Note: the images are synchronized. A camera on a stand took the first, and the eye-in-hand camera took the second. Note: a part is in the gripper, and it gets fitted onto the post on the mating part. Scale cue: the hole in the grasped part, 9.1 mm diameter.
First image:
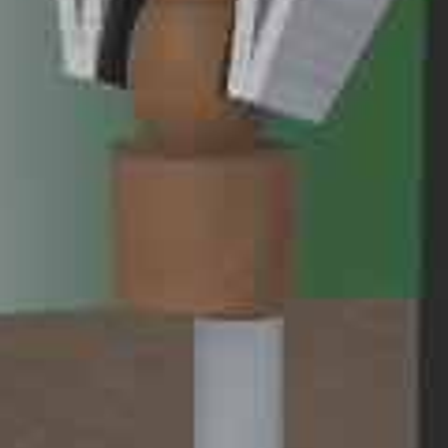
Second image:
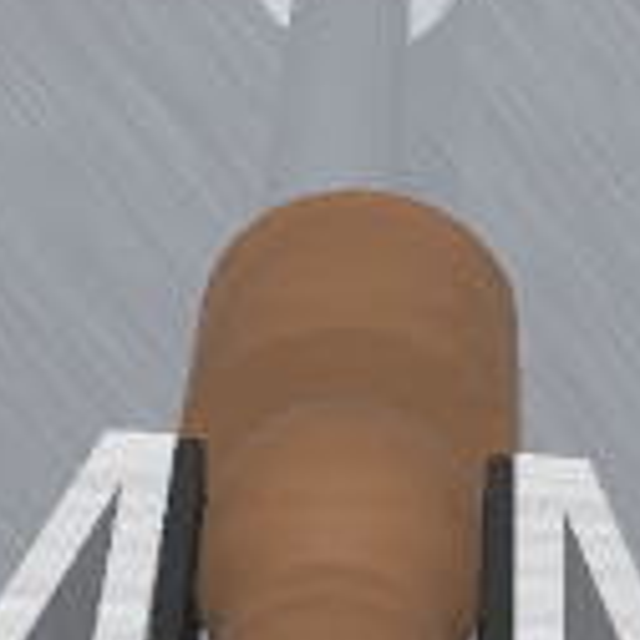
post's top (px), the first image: [237, 313]
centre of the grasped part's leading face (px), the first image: [203, 298]
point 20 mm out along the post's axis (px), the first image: [236, 114]
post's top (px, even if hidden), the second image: [315, 342]
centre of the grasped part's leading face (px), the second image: [359, 325]
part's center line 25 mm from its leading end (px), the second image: [338, 589]
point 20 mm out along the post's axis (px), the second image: [293, 545]
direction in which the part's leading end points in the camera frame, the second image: [0.05, -0.44, 0.90]
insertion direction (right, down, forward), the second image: [0.05, -0.44, 0.90]
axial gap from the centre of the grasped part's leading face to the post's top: 2 mm
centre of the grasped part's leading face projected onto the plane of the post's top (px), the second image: [360, 311]
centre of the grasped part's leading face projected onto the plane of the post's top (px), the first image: [203, 313]
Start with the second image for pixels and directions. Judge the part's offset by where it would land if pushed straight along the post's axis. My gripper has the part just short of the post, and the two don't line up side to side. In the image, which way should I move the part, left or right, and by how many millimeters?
Left, 2 mm
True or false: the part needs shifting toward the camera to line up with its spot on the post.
False
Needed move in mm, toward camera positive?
-2 mm
